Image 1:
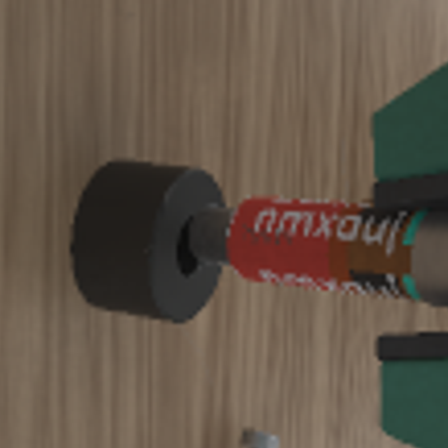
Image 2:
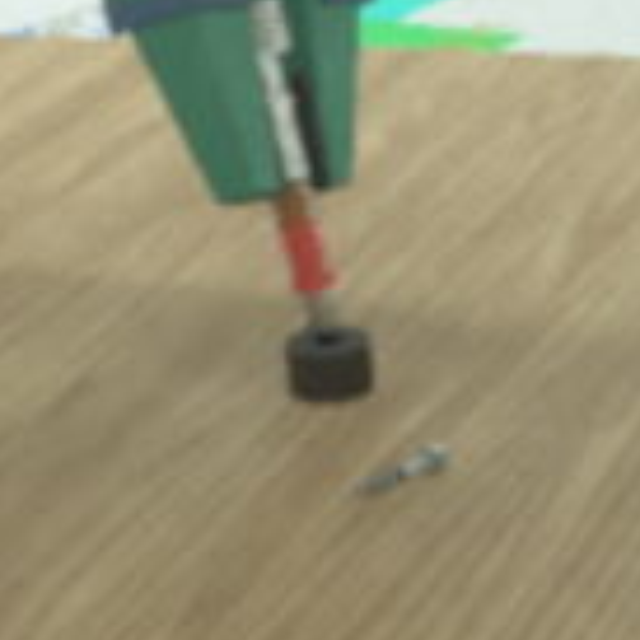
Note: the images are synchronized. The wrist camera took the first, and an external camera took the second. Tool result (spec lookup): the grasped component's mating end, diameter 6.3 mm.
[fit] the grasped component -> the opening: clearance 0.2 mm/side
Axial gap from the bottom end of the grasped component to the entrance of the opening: 0.3 cm
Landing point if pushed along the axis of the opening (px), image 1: (187, 231)
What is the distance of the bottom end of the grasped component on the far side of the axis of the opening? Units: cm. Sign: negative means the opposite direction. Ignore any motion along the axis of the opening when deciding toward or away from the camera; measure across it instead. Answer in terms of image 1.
-0.2
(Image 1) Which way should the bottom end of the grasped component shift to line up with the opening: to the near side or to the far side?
Far side
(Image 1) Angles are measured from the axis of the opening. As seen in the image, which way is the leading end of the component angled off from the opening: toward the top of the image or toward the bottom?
bottom
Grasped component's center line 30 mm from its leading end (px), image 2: (286, 180)
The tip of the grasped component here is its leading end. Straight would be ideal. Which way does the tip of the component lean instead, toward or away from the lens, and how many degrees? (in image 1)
Away from the lens, 15°
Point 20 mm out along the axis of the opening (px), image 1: (356, 271)
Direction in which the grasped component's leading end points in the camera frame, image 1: [-0.72, -0.10, 0.69]
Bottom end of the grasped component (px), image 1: (206, 234)
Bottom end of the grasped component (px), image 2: (324, 323)
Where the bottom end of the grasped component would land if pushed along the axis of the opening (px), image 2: (325, 335)
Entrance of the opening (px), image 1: (192, 246)
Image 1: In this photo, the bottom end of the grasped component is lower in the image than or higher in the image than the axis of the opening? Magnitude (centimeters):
Higher, 0.2 cm
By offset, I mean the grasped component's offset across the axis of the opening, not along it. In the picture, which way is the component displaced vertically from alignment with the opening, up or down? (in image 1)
Up
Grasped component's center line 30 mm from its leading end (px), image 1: (433, 255)
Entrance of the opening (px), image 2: (327, 339)
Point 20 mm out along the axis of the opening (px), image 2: (321, 245)
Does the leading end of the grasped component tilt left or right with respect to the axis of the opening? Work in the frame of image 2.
Right
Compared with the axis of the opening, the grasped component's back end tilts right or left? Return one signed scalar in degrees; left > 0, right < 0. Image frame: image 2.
11
